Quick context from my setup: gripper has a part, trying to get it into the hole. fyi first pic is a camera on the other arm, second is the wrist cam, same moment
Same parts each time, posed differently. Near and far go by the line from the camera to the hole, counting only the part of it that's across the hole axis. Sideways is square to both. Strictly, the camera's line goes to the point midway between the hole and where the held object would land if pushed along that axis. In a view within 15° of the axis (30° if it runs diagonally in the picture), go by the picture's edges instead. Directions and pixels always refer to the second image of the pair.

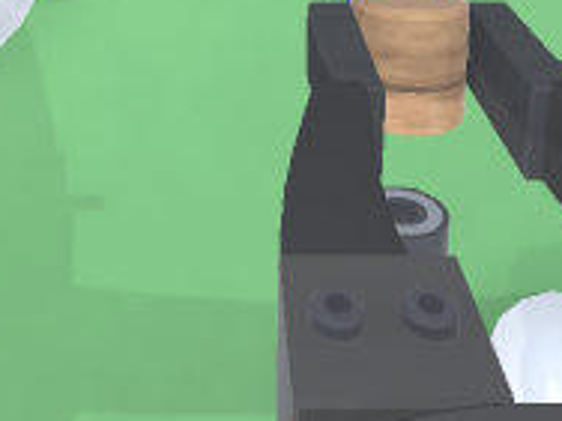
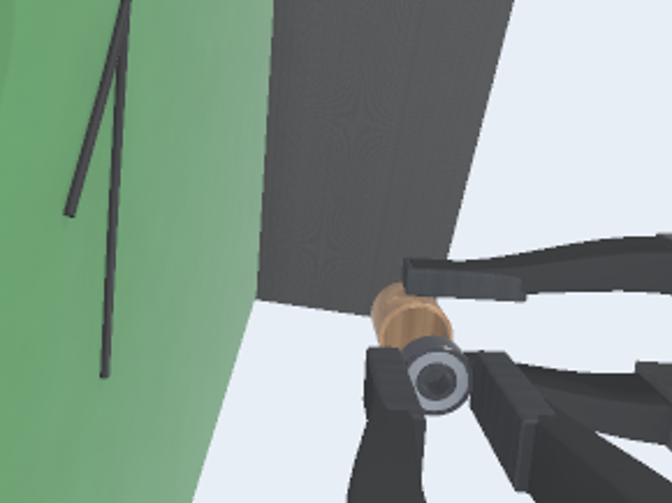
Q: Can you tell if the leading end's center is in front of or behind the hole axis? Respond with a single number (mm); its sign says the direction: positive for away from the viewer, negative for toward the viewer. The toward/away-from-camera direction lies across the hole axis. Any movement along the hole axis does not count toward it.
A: 0.0
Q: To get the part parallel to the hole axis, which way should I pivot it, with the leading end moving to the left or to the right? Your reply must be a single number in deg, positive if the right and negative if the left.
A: 0
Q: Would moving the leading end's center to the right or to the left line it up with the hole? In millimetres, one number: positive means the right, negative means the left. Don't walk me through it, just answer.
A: 0.0
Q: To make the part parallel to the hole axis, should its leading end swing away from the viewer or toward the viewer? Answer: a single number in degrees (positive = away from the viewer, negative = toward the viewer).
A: 0
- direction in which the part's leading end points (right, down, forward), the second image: [-0.01, -0.21, 0.98]

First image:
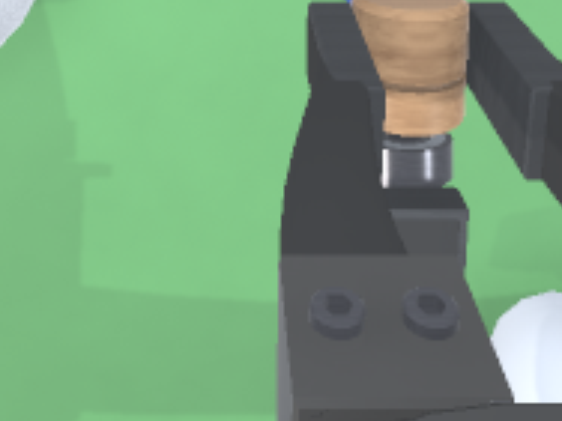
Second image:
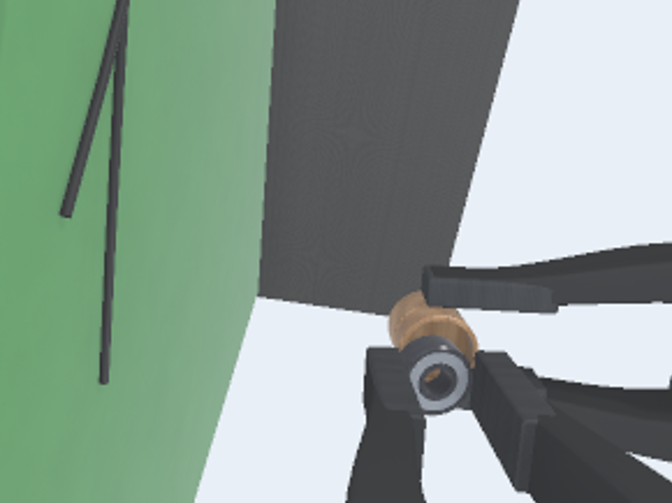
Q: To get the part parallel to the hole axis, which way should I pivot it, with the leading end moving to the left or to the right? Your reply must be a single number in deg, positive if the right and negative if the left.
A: 7
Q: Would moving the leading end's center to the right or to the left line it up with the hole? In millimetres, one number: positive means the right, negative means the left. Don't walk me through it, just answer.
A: 4.4
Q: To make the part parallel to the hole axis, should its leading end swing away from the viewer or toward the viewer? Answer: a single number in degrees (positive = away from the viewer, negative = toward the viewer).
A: 5
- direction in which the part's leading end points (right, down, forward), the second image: [-0.15, -0.24, 0.96]

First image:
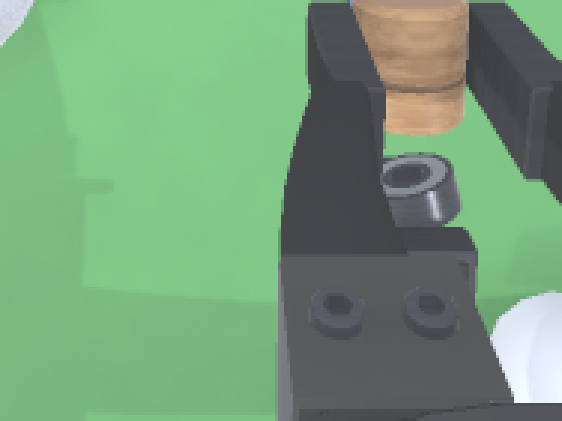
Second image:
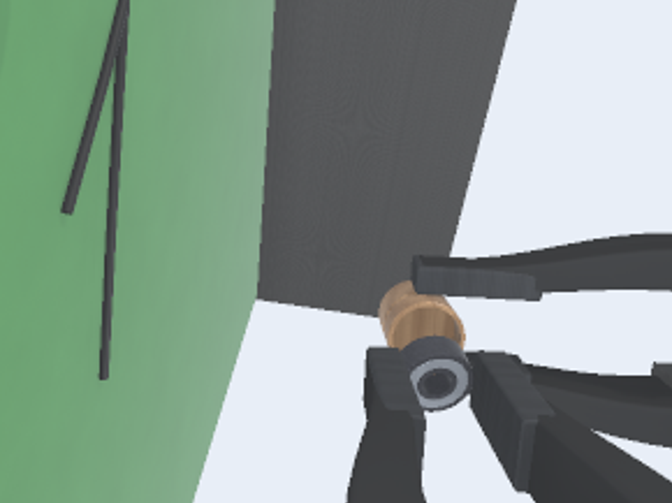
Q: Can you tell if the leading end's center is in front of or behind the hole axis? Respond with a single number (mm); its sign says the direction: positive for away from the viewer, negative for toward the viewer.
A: 0.1
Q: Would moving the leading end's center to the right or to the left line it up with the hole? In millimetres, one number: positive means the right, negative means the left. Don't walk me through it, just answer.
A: 2.4
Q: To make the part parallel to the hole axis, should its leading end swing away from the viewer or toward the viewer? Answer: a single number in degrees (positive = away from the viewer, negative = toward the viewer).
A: 16
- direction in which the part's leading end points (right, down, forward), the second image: [-0.08, -0.46, 0.89]

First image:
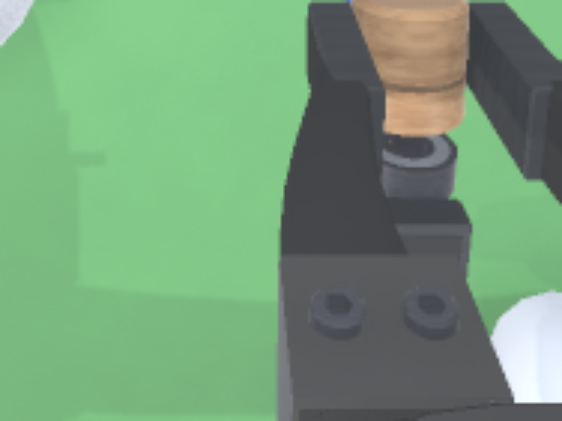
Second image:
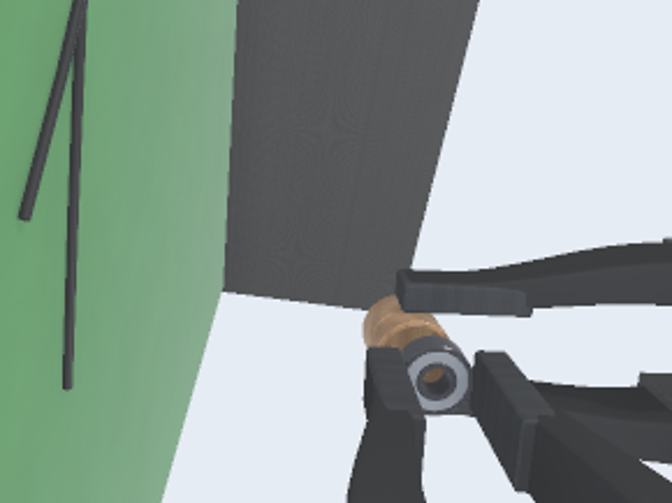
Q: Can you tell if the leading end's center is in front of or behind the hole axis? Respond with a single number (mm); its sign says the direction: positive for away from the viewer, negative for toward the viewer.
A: 1.5
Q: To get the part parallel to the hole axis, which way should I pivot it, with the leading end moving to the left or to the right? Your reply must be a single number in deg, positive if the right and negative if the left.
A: -2
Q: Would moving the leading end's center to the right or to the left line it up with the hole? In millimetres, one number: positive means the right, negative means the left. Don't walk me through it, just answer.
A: -2.5
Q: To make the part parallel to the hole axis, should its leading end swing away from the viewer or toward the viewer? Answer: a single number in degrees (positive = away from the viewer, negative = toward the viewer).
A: -3
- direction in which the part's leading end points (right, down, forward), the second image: [-0.01, -0.21, 0.98]
